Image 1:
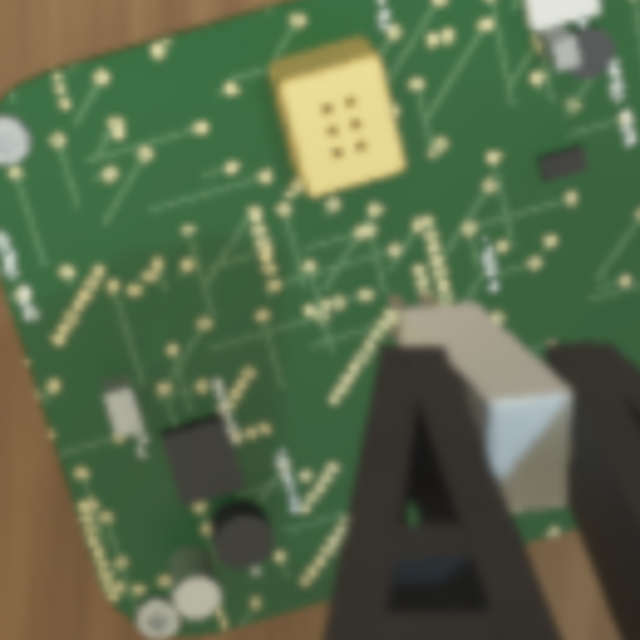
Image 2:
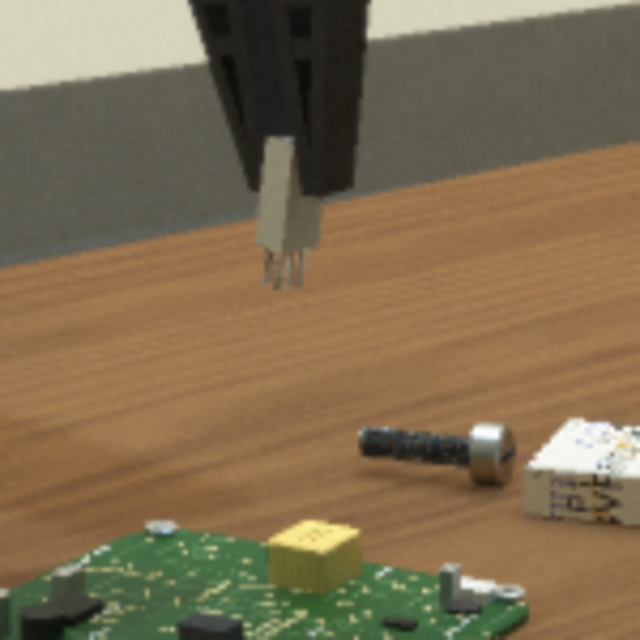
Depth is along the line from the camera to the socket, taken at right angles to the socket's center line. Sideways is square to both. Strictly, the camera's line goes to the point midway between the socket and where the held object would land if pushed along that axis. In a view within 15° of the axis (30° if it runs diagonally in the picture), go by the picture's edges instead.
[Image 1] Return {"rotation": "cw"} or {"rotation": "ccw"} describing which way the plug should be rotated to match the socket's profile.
{"rotation": "ccw"}
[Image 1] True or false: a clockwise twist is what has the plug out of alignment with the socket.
True
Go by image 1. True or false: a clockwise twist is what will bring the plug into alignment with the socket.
False
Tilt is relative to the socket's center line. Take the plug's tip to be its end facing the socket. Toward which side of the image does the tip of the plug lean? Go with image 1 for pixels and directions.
Left
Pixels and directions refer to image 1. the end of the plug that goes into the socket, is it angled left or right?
left
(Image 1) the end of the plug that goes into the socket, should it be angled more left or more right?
right
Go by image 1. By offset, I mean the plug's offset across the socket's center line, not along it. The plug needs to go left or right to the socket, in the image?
Right
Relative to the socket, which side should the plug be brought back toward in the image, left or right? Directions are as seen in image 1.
Right
